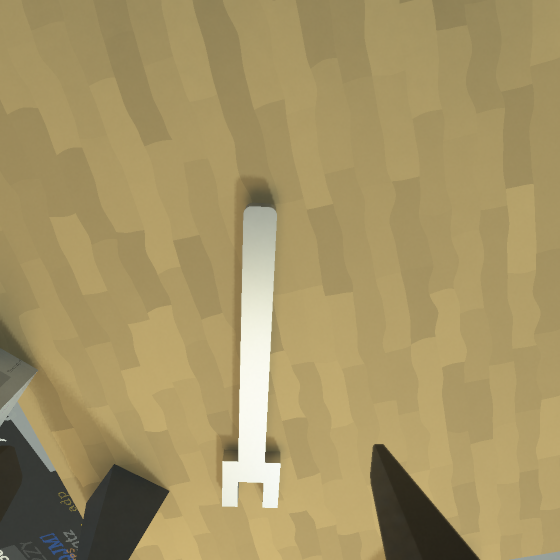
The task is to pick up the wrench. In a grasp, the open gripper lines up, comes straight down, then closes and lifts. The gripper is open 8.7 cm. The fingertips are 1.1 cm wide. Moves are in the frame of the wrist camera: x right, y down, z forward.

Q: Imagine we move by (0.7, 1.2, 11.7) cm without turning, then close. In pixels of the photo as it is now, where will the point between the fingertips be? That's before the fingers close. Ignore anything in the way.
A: (253, 387)

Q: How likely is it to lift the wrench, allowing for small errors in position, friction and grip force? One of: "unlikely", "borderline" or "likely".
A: likely

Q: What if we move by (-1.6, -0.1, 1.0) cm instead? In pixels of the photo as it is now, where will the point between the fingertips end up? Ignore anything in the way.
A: (146, 440)

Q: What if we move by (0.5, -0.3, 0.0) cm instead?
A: (216, 450)

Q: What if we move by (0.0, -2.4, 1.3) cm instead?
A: (205, 354)

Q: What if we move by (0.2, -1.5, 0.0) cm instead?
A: (205, 401)

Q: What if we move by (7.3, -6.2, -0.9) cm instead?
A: (512, 204)

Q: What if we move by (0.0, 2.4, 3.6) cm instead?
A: (217, 485)

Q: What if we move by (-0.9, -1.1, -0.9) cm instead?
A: (148, 431)
